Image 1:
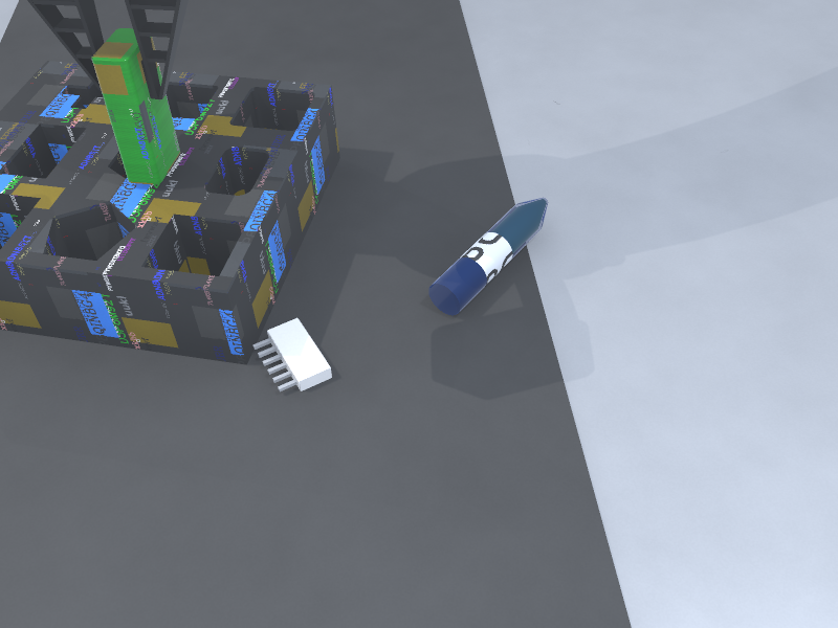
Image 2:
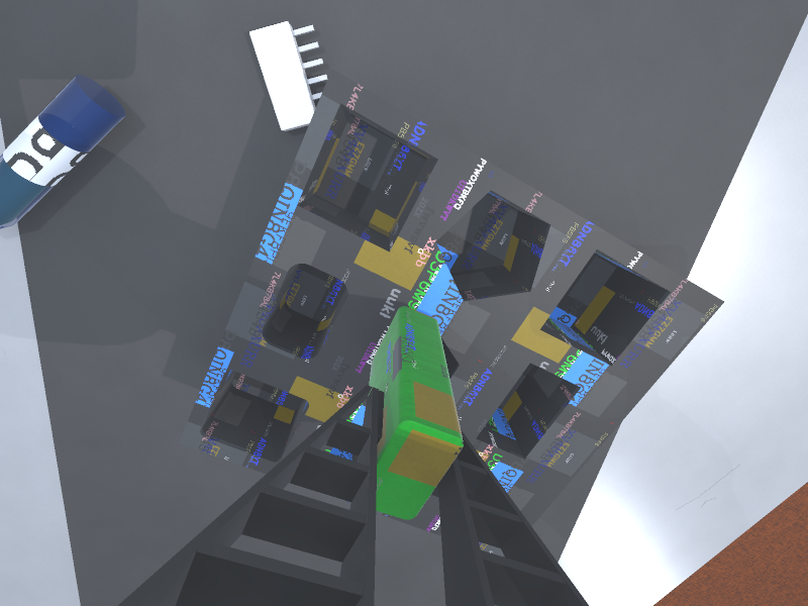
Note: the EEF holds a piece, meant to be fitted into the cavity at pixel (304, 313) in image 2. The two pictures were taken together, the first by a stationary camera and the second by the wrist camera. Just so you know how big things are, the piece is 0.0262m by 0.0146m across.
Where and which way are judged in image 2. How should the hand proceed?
Swing the piece's tail end 3 deg toward the camera, pivoting on its tip. Roll it 3 deg clockwise, as seen from its tail end. Shift the piece 35 mm left and 4 mm toward the camera. Then slide it straight in.
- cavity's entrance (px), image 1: (237, 170)
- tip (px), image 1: (155, 166)
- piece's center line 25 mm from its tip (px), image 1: (140, 114)
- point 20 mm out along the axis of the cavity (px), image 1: (228, 130)
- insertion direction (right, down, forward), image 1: [0.04, 0.69, 0.72]
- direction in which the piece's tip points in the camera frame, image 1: [0.03, 0.73, 0.68]
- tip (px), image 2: (404, 343)
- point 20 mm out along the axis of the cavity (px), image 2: (290, 340)
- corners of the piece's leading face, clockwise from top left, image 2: (400, 303), (440, 320), (406, 380), (369, 365)
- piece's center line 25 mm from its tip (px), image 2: (405, 387)
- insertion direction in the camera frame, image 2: [-0.04, -0.36, 0.93]
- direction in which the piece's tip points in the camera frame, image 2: [-0.02, -0.40, 0.91]
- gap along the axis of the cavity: 2 mm
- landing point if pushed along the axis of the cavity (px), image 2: (403, 340)
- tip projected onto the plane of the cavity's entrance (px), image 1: (156, 171)
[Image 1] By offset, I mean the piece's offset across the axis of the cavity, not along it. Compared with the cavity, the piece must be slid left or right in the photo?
Right
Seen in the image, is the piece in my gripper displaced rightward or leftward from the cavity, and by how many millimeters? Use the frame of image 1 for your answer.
Leftward, 33 mm
